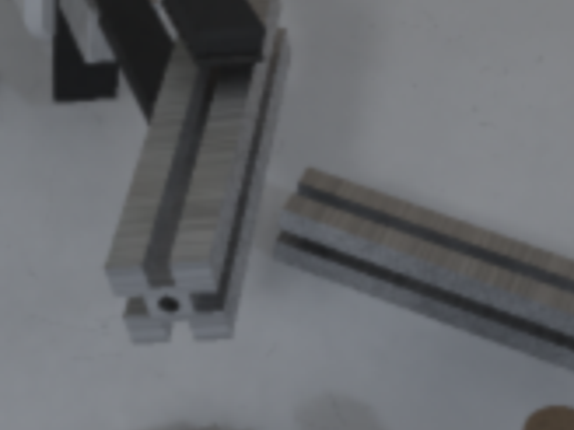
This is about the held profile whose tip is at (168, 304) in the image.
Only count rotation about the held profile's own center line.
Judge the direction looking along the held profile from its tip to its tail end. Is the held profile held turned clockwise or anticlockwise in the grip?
anticlockwise

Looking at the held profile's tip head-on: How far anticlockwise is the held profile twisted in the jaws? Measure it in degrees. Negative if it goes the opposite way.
19

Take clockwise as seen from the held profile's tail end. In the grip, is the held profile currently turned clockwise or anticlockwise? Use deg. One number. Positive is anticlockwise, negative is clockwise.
-19
